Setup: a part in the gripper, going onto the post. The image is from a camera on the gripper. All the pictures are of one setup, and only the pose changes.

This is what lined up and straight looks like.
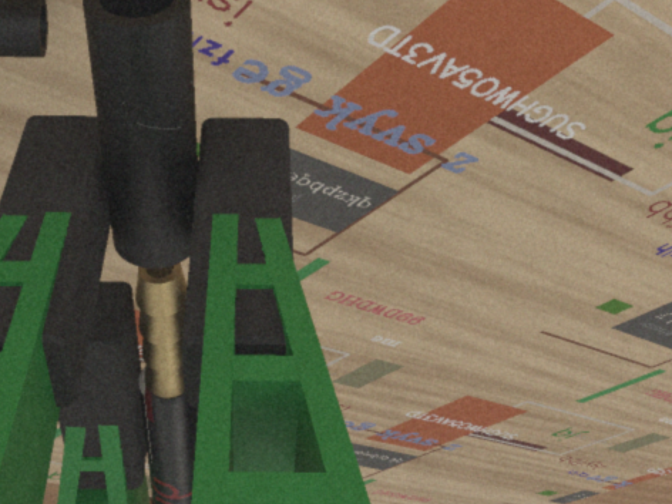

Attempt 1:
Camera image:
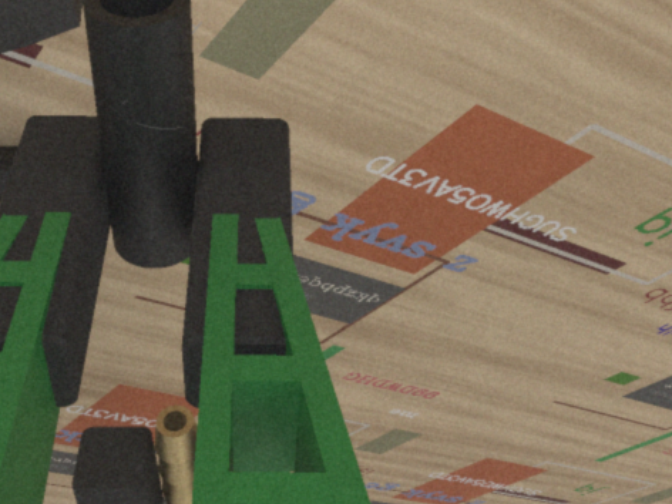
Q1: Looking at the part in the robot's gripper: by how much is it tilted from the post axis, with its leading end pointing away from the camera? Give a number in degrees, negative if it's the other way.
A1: 1.7
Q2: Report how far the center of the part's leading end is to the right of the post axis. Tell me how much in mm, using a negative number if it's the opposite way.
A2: 1

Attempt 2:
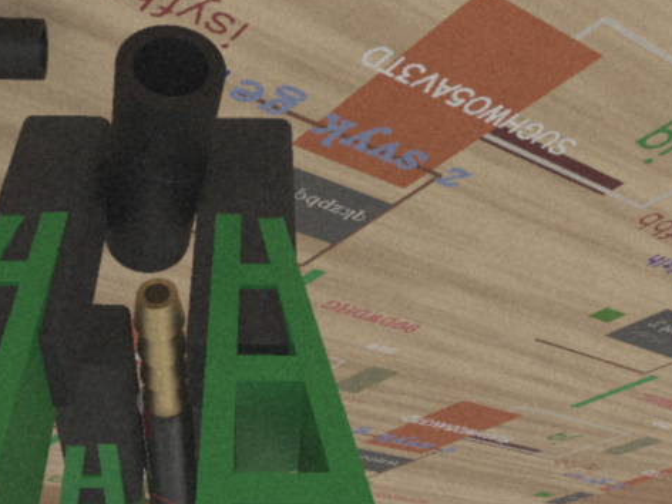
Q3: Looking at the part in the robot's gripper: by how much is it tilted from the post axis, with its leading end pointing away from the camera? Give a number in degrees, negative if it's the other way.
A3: 16.7
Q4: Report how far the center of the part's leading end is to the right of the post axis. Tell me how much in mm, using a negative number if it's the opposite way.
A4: -1

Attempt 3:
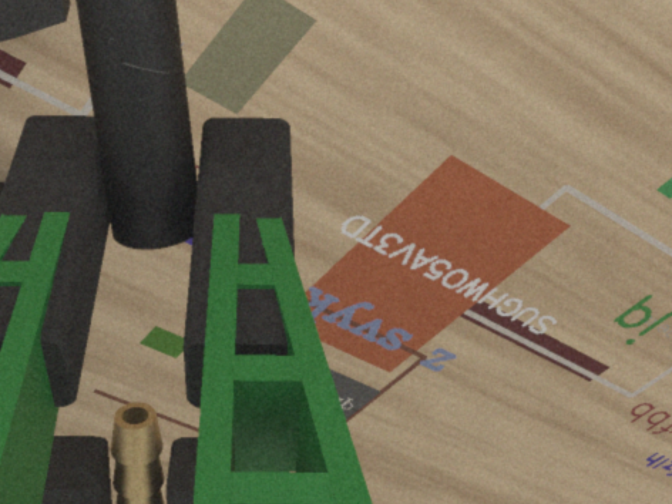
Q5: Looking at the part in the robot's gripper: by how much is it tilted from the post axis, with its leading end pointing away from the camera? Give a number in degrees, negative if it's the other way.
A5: -3.8
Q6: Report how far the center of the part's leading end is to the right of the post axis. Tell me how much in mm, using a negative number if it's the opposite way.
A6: 4

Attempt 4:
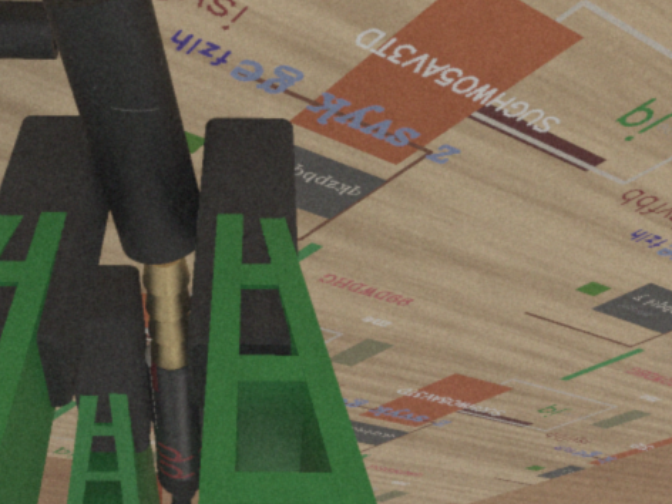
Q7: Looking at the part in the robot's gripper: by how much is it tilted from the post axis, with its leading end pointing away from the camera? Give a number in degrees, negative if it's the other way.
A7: -7.6
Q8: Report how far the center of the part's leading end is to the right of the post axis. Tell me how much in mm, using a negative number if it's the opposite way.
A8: 0

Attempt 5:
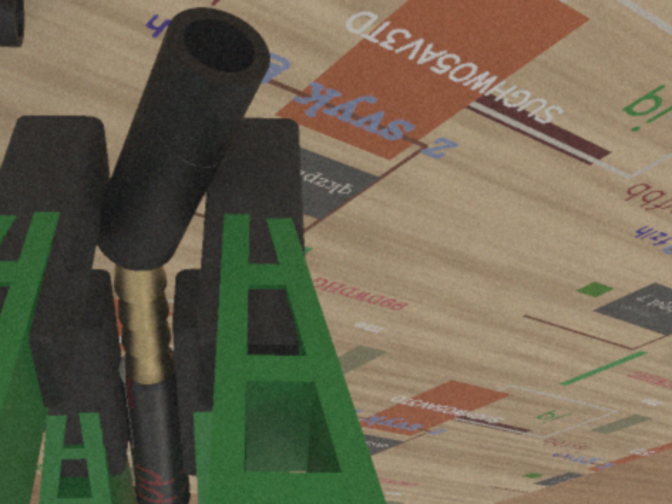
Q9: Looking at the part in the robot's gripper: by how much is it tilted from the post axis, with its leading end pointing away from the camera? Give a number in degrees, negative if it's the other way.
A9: 11.7
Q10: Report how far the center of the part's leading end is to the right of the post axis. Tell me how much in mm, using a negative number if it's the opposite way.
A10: 0

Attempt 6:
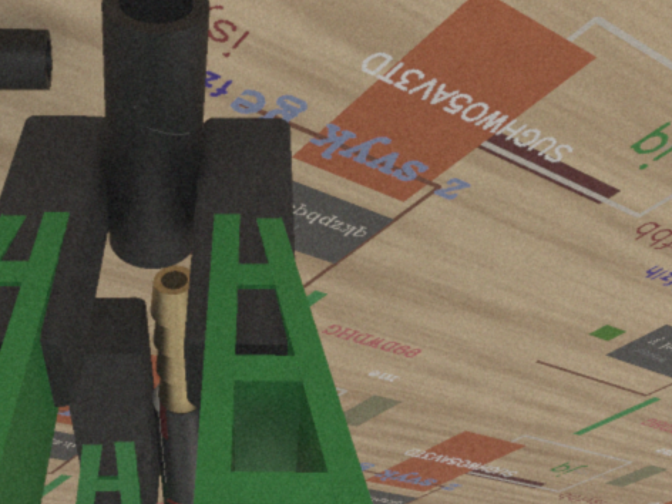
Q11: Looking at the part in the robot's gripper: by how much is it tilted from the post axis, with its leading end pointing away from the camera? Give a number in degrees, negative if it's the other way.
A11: 5.4
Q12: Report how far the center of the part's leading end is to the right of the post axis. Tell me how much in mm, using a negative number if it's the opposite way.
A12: -2

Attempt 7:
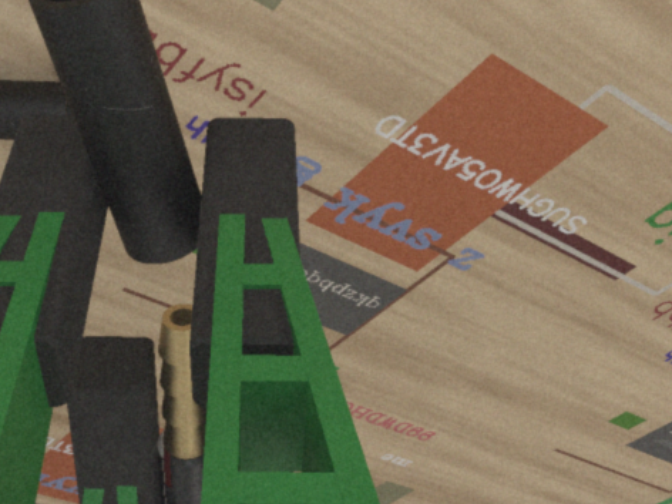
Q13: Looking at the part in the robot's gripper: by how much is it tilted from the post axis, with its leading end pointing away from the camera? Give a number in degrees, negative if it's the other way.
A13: 2.9
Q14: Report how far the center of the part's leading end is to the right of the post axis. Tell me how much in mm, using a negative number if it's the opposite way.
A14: -2
